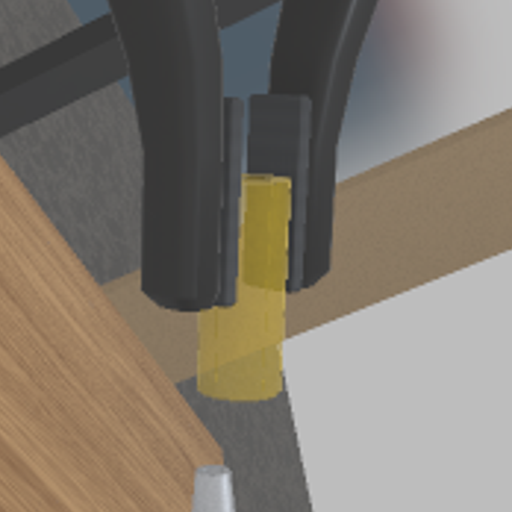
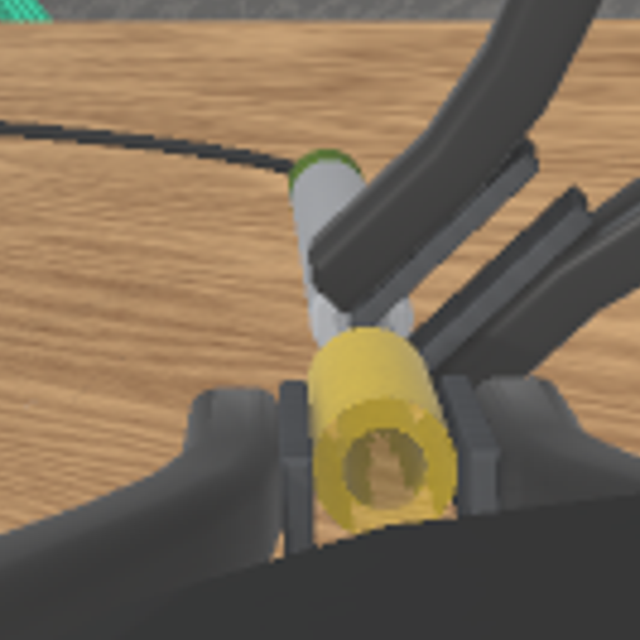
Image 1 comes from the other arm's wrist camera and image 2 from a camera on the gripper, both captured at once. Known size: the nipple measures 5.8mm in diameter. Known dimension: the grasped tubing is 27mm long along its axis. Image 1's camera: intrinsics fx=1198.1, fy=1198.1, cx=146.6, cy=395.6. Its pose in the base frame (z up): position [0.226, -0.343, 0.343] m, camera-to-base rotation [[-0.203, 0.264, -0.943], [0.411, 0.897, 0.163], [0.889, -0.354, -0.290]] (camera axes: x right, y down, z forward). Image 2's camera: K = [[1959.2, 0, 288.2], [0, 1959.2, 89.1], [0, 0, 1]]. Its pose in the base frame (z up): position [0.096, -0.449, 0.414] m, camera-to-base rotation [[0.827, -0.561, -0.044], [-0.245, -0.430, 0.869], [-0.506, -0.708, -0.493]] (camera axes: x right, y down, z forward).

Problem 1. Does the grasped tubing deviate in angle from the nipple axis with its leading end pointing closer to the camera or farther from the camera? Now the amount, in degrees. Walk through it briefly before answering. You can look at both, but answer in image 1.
If it were straight, the grasped tubing would be seen about 75° from end-on
It's seen about 74° from end-on
Its tail end leans 75 - 74 = 1° closer to the camera, so its leading end points farther from the camera
So: farther, 1 deg
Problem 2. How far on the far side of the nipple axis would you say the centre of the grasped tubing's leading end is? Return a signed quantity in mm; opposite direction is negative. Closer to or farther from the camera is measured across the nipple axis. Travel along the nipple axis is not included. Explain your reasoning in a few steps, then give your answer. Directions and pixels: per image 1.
Image 1: leading end at (238, 390), nipple at (212, 470)
Image 2: leading end at (367, 387), nipple at (380, 386)
Let g be the gap along the axis, d the offset away from image 1's camera, and s the offset to the right in image 1
s ≈ 3.4 mm
In image 1 it looks 10.1 mm out along the axis: 0.95 g + 0.32 d = 10.1
In image 2 it looks -1.1 mm across the axis (right is positive): -0.89 d - 0.46 s = -1.1
Solving: g = 10.8 mm, d = -0.5 mm
So: -0.5
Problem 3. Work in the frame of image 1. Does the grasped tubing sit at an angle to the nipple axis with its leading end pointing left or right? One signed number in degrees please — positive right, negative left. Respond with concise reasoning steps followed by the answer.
Leading end at (238, 390)
20 mm back along its center line: (244, 233)
If it were straight, that would be at (237, 233)
The difference has a component of 7.1 px right
At about 8.19 px/mm, that's 7.1 / 8.19 = 0.9 mm
Its tail end leans asin(0.9 / 20) = 3° that way, so its leading end points left
So: -3
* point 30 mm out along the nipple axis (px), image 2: (408, 490)
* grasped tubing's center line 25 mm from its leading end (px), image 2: (383, 463)
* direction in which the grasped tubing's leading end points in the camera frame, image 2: [-0.01, -0.07, 1.00]
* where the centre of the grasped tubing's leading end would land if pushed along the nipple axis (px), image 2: (359, 355)
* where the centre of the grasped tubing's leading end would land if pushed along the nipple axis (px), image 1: (239, 471)
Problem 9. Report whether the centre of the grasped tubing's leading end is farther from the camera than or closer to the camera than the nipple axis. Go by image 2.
closer
